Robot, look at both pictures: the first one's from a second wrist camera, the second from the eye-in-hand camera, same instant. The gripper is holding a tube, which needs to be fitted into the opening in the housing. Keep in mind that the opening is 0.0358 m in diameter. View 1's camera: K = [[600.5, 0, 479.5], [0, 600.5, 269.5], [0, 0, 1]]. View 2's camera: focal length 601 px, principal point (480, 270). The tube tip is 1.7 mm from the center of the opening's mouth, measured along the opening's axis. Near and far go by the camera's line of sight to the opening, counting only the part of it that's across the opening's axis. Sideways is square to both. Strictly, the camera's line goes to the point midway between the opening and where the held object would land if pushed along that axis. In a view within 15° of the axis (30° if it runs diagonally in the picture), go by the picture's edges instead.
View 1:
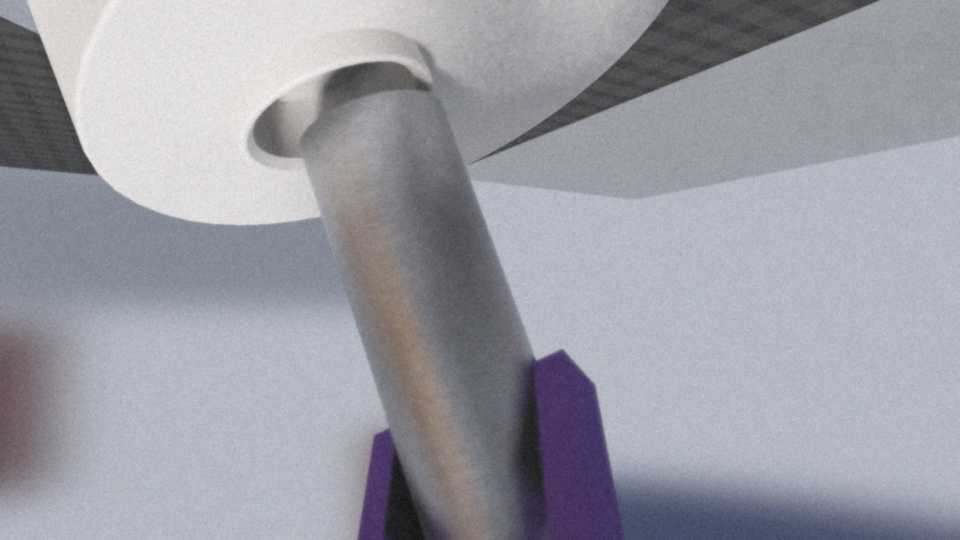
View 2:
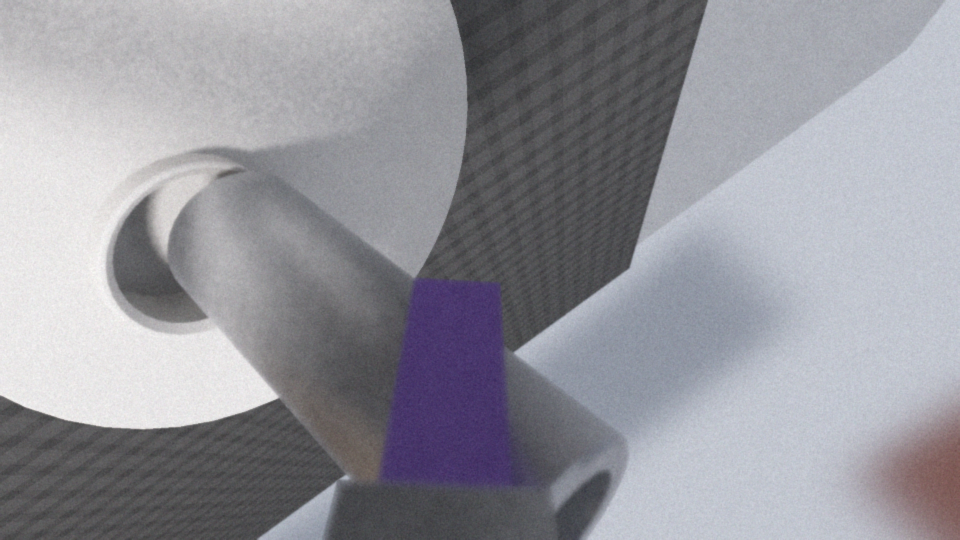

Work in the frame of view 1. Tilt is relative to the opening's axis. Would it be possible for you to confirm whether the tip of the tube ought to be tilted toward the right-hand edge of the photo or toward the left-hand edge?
It ought to be tilted toward the left-hand edge.
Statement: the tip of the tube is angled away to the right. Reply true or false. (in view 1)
true
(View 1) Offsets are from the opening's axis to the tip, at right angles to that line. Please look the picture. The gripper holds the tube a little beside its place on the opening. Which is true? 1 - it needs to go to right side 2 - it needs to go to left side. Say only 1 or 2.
2
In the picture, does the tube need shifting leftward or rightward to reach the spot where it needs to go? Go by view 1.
It needs shifting leftward.
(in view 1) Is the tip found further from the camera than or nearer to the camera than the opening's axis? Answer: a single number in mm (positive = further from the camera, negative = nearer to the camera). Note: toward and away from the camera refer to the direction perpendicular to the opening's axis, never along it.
6.4
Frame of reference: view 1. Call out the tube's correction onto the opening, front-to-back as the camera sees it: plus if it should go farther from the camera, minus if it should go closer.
-6.4 mm
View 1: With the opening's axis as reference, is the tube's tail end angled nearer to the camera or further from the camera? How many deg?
0°
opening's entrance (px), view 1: (341, 121)
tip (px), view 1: (373, 130)
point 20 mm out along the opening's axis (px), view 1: (379, 205)
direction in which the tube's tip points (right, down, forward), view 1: [-0.33, -0.93, 0.15]
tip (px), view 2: (242, 238)
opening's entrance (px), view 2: (205, 254)
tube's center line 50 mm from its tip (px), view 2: (373, 360)
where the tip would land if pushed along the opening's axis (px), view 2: (238, 236)
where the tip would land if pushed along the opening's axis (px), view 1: (370, 123)
